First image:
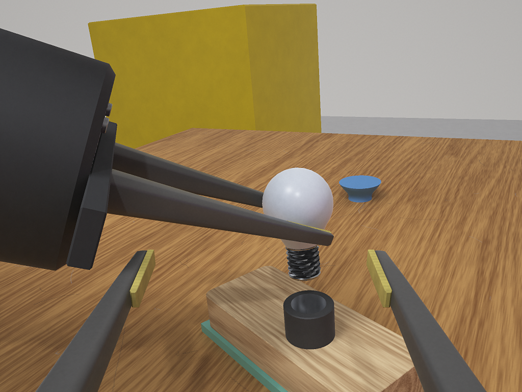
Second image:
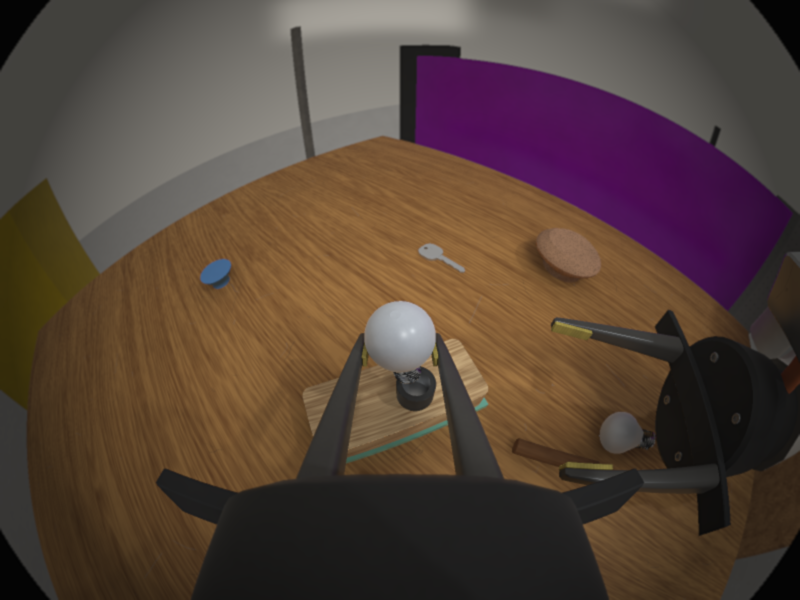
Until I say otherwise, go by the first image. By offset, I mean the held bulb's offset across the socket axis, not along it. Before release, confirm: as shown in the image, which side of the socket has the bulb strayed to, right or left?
Left
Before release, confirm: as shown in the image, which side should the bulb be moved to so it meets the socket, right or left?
Right
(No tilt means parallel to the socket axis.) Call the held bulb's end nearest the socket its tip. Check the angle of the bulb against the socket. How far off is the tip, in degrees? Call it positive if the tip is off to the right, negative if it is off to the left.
+2°
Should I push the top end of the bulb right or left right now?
Right
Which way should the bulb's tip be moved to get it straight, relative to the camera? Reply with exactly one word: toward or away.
away
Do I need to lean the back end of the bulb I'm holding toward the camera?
Yes.
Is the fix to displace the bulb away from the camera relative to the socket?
No
